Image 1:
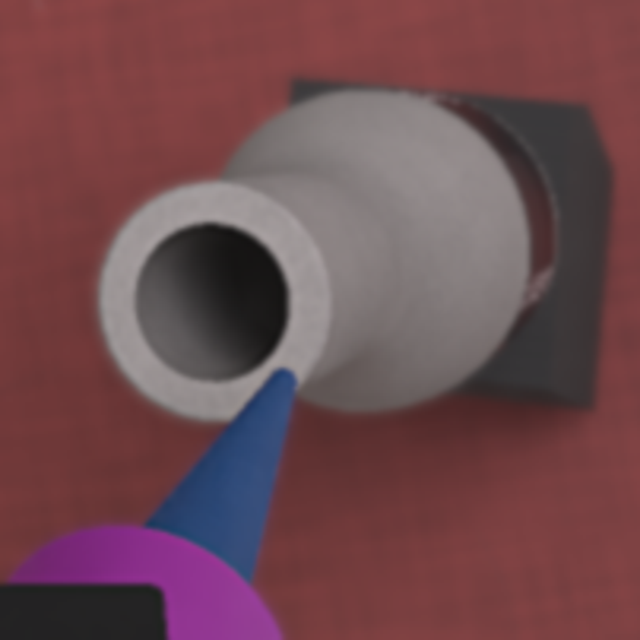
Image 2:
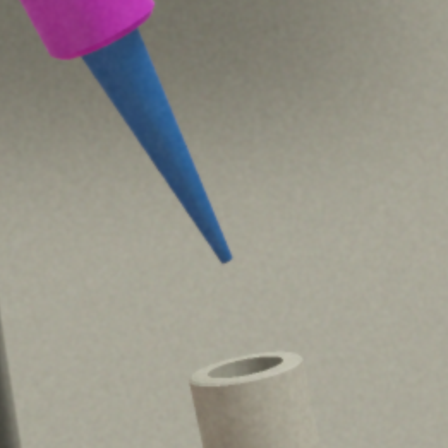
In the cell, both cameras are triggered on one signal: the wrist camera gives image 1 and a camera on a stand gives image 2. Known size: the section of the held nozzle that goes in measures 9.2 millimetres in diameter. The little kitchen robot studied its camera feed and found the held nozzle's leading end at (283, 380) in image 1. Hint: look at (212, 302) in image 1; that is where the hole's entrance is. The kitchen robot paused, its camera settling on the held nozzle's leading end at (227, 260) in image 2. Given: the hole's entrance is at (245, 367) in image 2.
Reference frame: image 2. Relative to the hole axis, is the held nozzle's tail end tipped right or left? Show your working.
Leading end at (227, 260)
30 mm back along its center line: (129, 80)
If it were straight, that would be at (185, 58)
The difference has a component of 59.2 px left
At about 7.12 px/mm, that's 59.2 / 7.12 = 8.3 mm
Its tail end leans asin(8.3 / 30) = 16° that way, so its leading end points right
Answer: left
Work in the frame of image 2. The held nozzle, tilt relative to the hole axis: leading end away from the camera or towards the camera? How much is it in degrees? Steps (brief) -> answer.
If it were straight, the held nozzle would be seen about 80° from end-on
It's seen about 74° from end-on
Its tail end leans 80 - 74 = 6° towards the camera, so its leading end points away from the camera
Answer: 6° away
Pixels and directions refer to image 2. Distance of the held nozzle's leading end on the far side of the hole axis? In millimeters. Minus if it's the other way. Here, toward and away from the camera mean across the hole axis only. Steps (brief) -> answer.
Image 2: leading end at (227, 260), hole at (245, 367)
Image 1: leading end at (283, 380), hole at (212, 302)
Let g be the gap along the axis, d the offset away from image 2's camera, and s the offset to the right in image 2
s ≈ 0.5 mm
In image 2 it looks 15.7 mm out along the axis: 0.98 g + 0.21 d = 15.7
In image 1 it looks 6.3 mm across the axis (down is positive): -0.72 d - 0.69 s = 6.3
Solving: g = 18.0 mm, d = -9.2 mm
Answer: -9.2
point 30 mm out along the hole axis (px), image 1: (113, 336)
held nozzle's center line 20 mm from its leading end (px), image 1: (215, 516)
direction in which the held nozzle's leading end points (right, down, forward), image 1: [0.29, -0.22, 0.93]
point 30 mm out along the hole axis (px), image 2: (205, 173)
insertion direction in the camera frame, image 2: [0.16, 0.96, 0.23]
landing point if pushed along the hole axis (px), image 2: (251, 379)
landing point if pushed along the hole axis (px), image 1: (328, 355)
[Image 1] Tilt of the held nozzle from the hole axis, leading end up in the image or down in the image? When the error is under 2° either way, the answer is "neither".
up
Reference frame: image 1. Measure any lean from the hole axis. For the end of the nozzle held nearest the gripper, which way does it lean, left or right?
left
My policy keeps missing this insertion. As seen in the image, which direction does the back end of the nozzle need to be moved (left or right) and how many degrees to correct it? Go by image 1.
Right, 2 degrees
